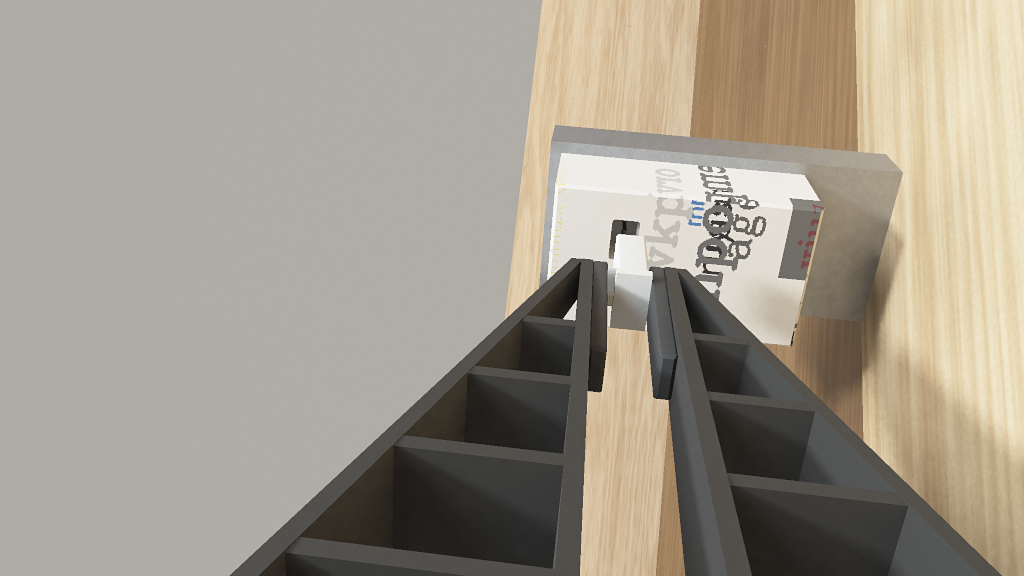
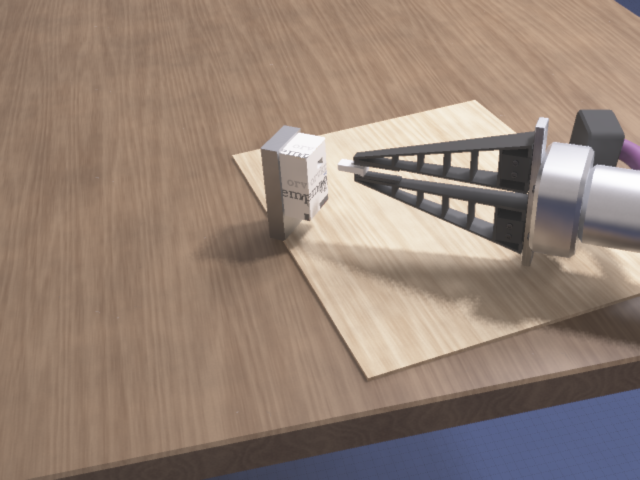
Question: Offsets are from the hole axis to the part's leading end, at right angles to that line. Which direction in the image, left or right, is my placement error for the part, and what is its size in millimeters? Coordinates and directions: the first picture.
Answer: Right, 1 mm

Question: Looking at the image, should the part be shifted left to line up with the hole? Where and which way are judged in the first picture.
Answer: Yes

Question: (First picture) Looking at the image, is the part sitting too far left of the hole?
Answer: No

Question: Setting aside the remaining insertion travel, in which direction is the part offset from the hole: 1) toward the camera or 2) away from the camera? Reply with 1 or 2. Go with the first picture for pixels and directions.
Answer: 1
